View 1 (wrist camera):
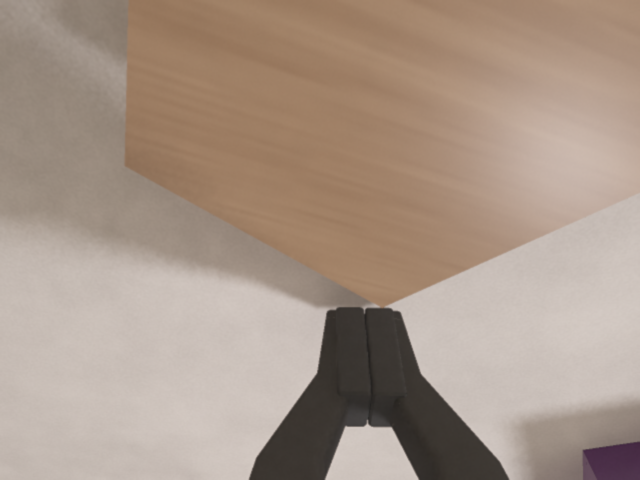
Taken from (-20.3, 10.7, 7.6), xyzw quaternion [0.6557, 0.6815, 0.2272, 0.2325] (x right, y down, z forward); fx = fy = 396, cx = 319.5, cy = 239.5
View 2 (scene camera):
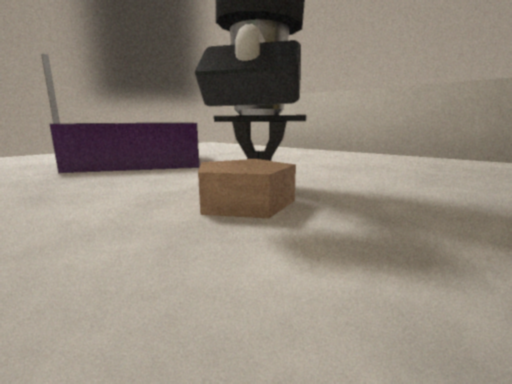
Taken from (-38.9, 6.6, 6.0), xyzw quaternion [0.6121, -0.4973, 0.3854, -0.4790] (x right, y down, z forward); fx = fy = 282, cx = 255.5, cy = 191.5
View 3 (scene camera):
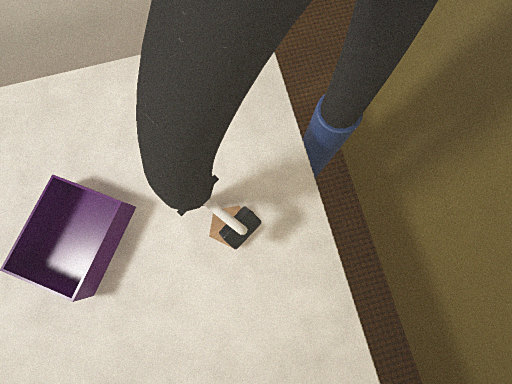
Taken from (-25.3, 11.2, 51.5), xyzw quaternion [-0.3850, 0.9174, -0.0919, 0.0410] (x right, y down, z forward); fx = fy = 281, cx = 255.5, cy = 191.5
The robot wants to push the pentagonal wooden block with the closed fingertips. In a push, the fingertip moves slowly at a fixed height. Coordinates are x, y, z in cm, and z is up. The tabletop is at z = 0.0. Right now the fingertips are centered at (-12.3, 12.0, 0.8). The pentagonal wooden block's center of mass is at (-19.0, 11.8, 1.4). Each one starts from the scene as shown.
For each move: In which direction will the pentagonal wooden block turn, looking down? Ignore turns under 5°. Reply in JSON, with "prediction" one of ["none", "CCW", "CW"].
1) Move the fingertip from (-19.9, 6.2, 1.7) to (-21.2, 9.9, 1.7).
{"prediction": "CW"}
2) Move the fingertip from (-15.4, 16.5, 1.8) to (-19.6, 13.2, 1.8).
{"prediction": "CCW"}
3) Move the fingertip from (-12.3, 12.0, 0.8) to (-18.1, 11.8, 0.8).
{"prediction": "none"}
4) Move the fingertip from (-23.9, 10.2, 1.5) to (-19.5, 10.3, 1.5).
{"prediction": "CCW"}
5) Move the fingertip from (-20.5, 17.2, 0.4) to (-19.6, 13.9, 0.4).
{"prediction": "none"}
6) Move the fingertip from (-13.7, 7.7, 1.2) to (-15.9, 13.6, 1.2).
{"prediction": "CCW"}
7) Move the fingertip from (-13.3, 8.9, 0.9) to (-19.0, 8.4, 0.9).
{"prediction": "CW"}
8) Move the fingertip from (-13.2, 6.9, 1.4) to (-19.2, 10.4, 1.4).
{"prediction": "CW"}
